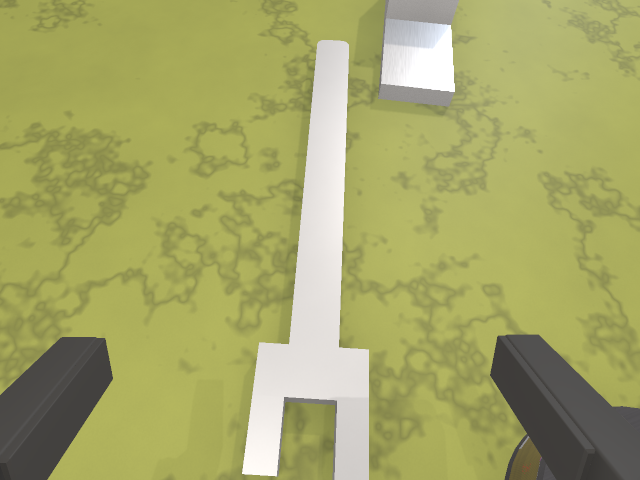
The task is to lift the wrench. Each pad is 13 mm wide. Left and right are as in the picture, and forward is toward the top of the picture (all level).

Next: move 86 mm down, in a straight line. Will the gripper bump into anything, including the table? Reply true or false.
false
